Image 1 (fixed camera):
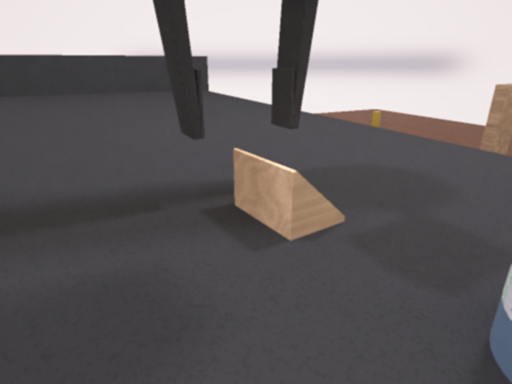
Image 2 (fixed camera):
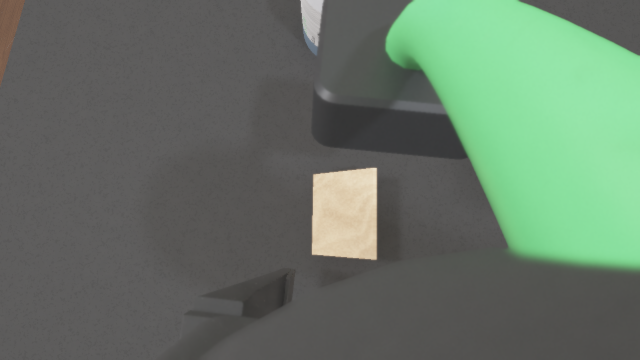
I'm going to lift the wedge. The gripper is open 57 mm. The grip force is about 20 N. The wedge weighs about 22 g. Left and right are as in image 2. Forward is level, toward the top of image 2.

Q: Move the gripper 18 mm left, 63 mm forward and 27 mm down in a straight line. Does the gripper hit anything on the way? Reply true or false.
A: true
